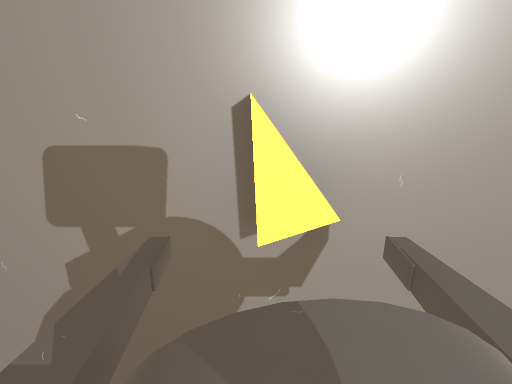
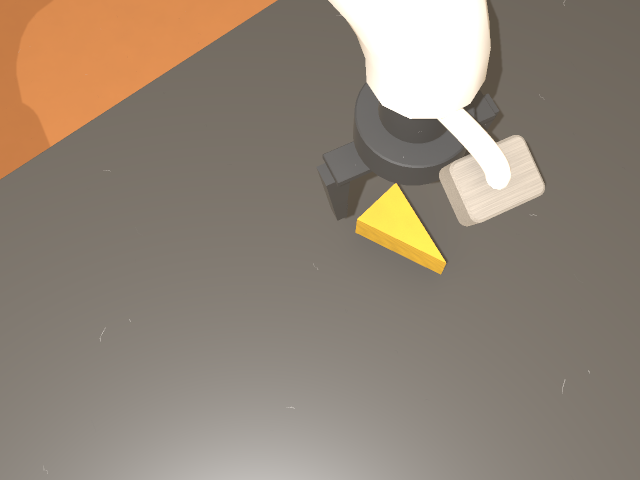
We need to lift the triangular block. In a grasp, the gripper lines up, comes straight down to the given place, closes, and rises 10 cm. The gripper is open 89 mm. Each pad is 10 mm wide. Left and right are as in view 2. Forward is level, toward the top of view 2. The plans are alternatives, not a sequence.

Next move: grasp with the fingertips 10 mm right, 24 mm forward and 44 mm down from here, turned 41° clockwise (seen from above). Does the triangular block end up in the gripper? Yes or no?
No

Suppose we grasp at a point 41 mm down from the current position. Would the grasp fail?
No

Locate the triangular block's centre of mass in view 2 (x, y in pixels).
(397, 227)

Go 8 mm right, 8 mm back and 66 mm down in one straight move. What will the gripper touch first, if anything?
The table

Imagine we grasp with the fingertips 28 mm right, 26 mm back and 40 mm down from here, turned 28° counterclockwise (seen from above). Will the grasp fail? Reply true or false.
false

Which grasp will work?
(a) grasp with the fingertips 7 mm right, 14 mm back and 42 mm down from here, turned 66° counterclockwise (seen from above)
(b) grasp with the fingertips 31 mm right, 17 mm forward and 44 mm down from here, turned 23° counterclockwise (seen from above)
(a)

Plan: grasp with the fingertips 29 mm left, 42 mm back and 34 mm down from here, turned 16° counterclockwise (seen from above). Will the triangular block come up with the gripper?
No
